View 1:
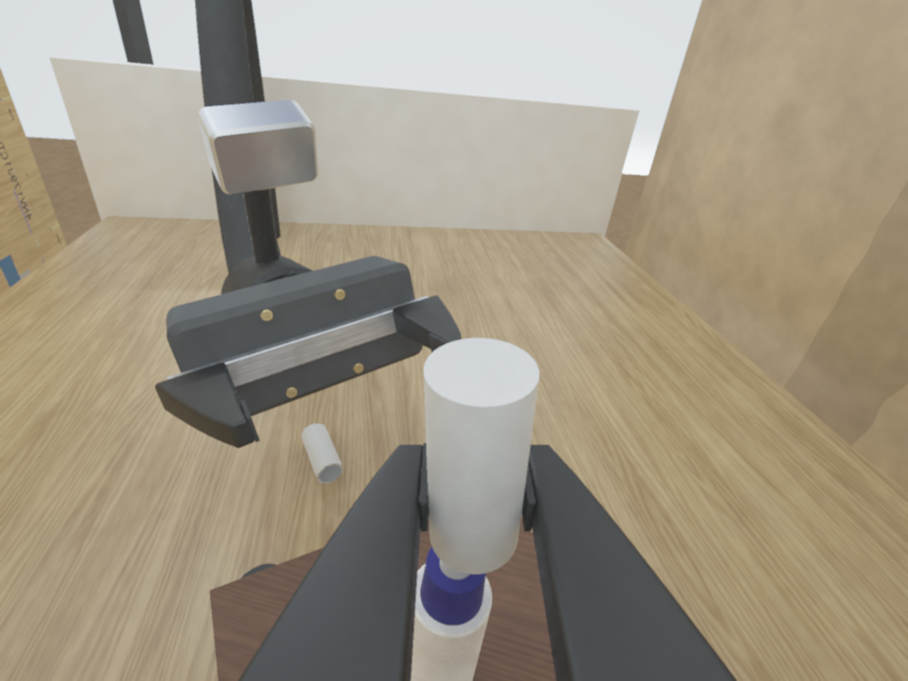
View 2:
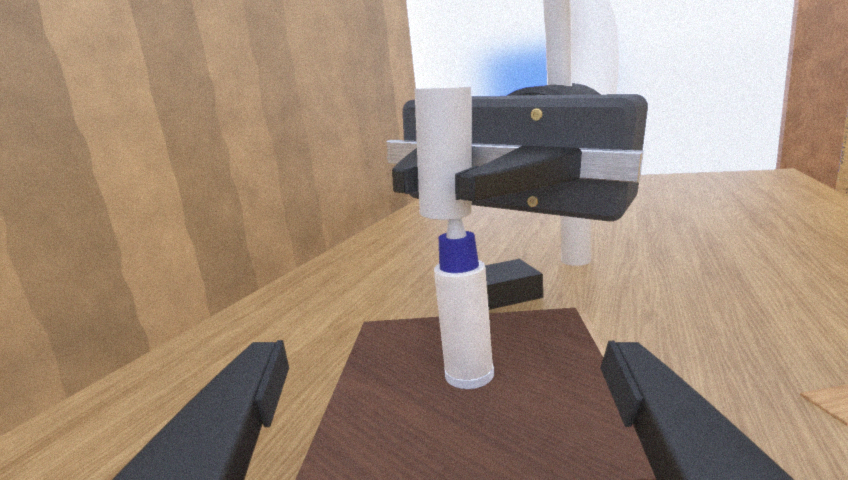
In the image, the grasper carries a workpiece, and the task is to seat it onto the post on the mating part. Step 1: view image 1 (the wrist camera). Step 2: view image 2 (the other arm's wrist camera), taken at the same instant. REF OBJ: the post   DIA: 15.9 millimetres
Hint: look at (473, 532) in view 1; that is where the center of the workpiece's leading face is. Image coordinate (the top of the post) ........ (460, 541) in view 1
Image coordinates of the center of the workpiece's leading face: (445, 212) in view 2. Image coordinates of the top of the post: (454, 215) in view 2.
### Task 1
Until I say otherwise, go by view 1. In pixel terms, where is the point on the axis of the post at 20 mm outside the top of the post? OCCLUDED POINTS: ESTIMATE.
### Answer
(470, 481)

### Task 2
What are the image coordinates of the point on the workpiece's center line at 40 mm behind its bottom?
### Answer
(479, 395)

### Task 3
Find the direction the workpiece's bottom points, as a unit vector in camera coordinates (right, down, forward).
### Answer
[-0.01, 0.84, 0.54]

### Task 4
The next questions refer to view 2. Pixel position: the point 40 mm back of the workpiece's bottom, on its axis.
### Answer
(443, 105)

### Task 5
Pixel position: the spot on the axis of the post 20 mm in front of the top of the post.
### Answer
(449, 163)

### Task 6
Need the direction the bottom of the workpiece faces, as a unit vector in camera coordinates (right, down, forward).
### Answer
[0.03, 0.94, 0.33]

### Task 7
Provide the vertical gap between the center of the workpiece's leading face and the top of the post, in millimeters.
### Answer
1.3 mm

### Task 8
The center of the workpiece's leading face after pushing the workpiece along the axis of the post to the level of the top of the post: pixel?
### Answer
(445, 215)

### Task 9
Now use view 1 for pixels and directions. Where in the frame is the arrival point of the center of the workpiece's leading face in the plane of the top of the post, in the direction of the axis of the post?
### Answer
(473, 536)

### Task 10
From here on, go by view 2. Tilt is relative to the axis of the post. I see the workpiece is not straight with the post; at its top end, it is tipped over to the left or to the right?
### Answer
It is tipped to the right.

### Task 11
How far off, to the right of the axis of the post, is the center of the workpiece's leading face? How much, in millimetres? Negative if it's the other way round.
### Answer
-3.4

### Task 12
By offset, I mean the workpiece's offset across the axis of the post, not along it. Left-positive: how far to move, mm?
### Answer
-3.4 mm

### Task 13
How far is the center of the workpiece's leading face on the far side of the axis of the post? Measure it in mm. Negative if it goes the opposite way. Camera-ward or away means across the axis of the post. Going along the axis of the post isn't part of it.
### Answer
+0.2

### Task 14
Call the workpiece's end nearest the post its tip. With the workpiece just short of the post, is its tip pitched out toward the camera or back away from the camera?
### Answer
Back away from the camera

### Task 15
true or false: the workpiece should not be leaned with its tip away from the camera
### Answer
true
